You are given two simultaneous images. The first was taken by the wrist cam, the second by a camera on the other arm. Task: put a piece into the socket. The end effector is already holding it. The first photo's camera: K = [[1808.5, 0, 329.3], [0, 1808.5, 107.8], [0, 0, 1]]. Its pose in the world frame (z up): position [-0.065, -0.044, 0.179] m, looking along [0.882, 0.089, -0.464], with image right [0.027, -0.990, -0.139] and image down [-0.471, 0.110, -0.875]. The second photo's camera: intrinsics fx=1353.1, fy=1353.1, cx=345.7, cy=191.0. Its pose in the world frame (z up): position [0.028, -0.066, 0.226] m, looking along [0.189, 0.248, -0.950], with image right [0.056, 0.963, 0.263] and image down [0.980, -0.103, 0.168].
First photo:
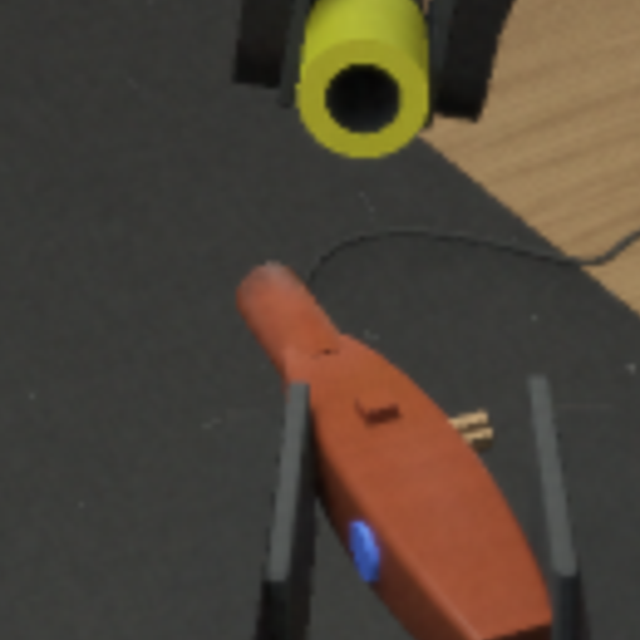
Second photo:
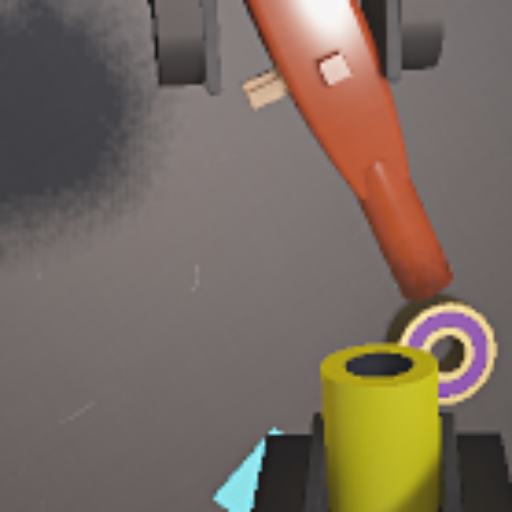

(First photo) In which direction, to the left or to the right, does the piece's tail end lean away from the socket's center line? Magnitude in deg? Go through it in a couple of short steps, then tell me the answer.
Leading end at (268, 293)
30 mm back along its center line: (394, 478)
If it were straight, that would be at (240, 506)
The difference has a component of 151.0 px to the right
At about 13.8 px/mm, that's 151.0 / 13.8 = 10.9 mm
Its tail end leans asin(10.9 / 30) = 21° that way, so its leading end points to the left
So: 21 deg right

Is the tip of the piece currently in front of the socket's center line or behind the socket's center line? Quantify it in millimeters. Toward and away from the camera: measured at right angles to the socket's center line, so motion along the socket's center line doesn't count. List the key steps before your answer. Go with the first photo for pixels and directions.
The first photo: leading end at (268, 293), socket at (363, 98)
The second photo: leading end at (427, 286), socket at (379, 364)
Let g be the gap along the axis, d the offset away from the first photo's camera, and s the offset to the right in the first photo
s ≈ -6.6 mm
In the first photo it looks 17.3 mm out along the axis: 0.41 g + 0.91 d + 0.05 s = 17.3
In the second photo it looks 8.1 mm out along the axis: 0.93 g + 0.37 d - 0.02 s = 8.1
Solving: g = 1.0 mm, d = 18.9 mm
So: 18.9 mm behind

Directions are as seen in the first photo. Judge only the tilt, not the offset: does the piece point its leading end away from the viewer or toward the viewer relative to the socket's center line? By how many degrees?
4 deg away

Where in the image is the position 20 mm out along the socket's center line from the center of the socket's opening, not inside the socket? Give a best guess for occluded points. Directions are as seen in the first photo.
(358, 211)

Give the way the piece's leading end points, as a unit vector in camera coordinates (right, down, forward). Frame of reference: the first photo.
[-0.34, -0.36, 0.87]

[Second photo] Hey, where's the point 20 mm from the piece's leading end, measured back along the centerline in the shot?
(353, 121)

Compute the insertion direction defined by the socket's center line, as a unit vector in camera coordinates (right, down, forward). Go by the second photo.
[0.04, 0.97, 0.24]

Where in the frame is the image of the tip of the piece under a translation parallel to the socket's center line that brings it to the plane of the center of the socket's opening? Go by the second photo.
(428, 296)

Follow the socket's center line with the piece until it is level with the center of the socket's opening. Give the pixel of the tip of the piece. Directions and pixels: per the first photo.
(269, 286)

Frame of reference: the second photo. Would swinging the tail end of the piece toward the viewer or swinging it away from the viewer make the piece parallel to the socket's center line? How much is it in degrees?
6 deg away

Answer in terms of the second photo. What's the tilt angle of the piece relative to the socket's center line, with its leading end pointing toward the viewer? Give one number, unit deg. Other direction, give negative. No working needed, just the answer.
-6
